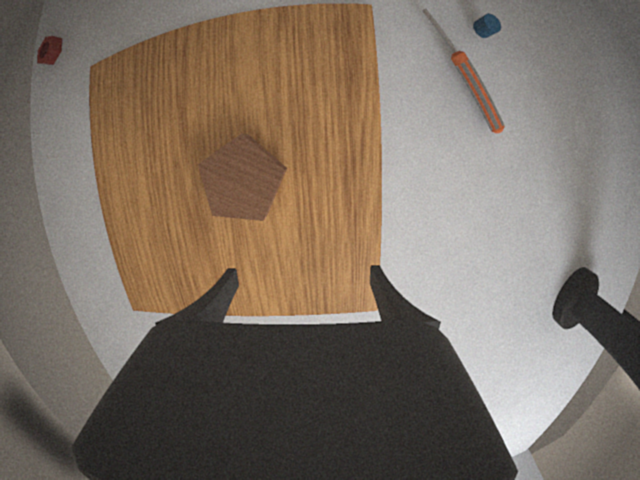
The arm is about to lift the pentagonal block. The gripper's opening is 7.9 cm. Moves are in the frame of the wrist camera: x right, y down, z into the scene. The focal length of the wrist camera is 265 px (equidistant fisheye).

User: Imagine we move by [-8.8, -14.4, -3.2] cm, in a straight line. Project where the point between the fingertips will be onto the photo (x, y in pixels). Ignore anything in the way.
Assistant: [169, 51]

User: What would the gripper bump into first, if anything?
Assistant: Nothing
